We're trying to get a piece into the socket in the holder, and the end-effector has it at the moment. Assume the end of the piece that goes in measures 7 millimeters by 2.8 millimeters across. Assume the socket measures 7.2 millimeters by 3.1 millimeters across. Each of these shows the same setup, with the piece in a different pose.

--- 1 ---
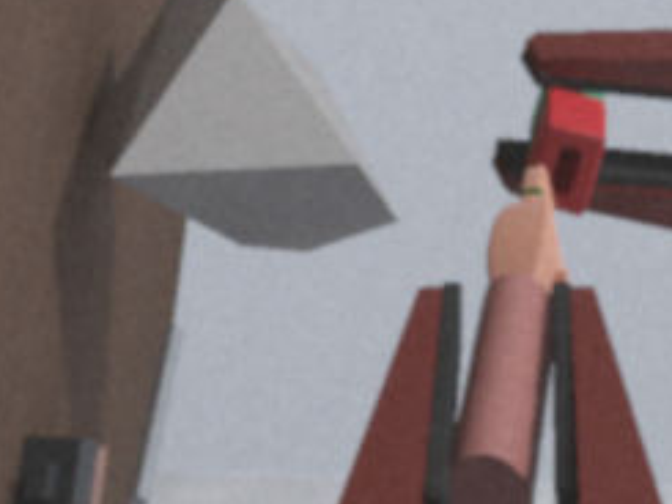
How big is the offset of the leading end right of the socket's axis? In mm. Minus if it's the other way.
-3.2
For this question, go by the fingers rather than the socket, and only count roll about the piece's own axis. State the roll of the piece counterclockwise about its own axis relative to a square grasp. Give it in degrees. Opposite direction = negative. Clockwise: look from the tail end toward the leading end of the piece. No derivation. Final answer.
11
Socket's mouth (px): (565, 171)

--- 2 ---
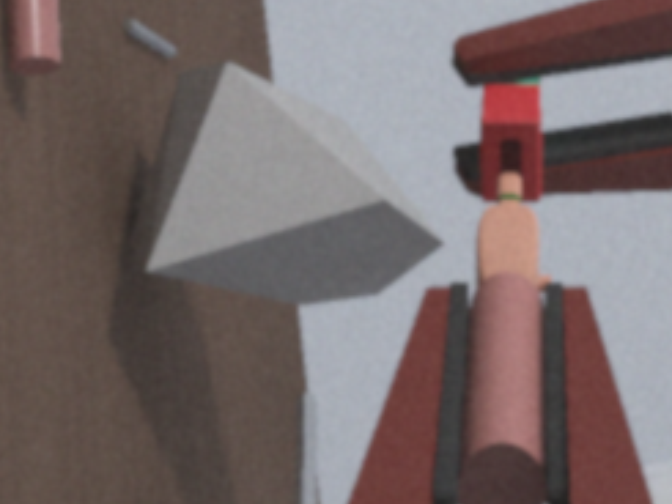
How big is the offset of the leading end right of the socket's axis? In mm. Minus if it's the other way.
0.0
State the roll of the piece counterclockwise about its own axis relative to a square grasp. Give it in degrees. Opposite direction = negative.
0
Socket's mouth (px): (510, 162)

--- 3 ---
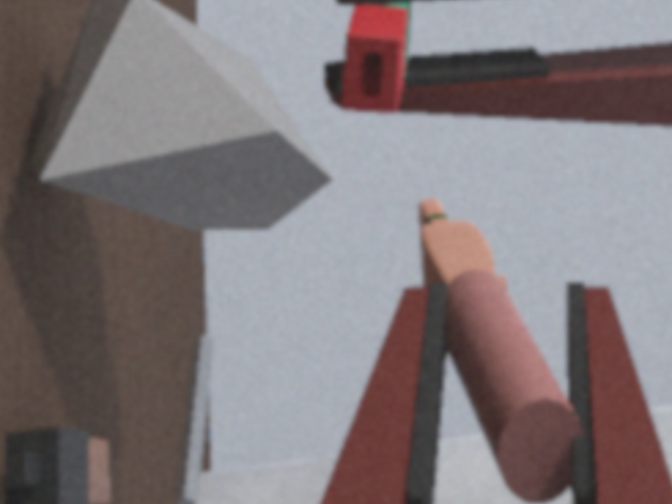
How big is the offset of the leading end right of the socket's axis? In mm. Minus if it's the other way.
10.9
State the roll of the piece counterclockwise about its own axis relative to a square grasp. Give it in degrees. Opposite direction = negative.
3
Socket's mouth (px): (371, 75)

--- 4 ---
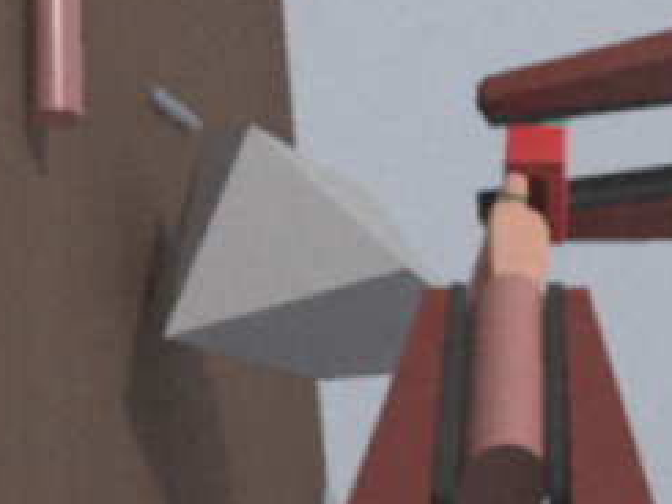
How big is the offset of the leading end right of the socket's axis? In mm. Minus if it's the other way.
-3.3
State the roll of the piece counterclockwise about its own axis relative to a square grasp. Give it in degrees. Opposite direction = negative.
-17
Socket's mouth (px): (534, 202)

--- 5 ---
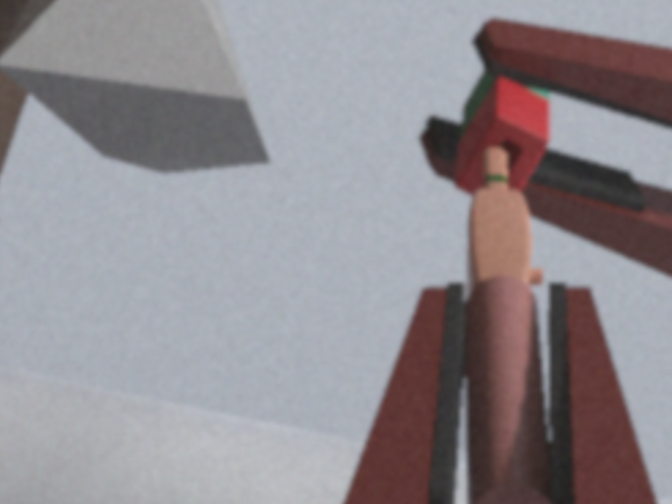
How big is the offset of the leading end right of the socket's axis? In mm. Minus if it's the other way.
-1.1
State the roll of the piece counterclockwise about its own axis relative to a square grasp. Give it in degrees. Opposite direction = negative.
-3
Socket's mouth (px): (501, 164)

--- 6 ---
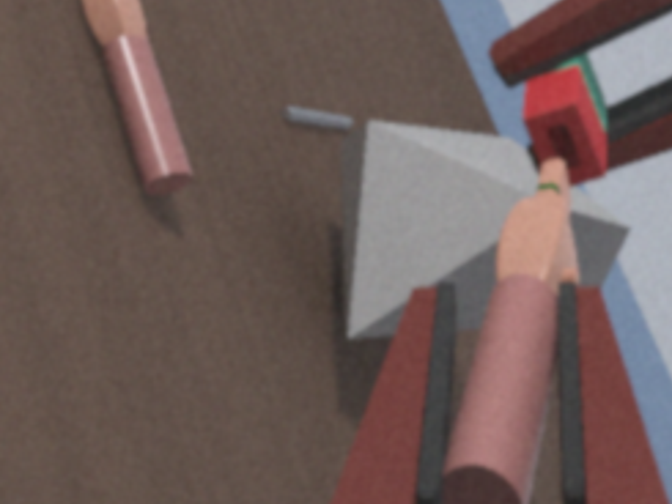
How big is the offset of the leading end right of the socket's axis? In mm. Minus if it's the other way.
-0.6
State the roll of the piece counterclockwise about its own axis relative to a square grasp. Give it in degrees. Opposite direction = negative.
11
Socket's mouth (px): (564, 148)

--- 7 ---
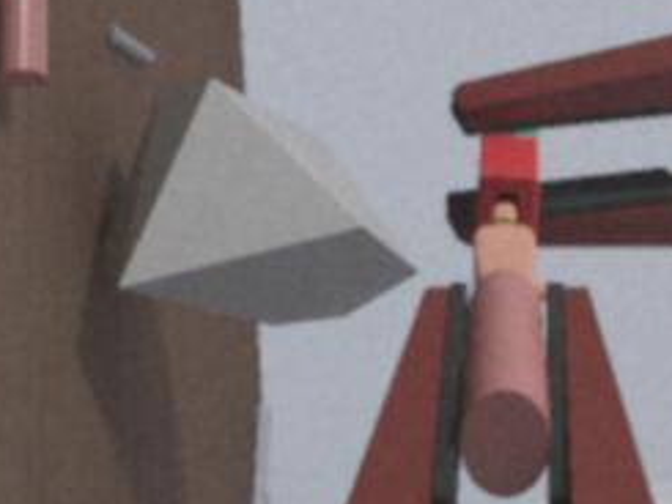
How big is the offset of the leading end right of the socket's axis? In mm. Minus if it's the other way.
-0.3
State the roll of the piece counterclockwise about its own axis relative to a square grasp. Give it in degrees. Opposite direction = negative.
0
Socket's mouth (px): (506, 216)
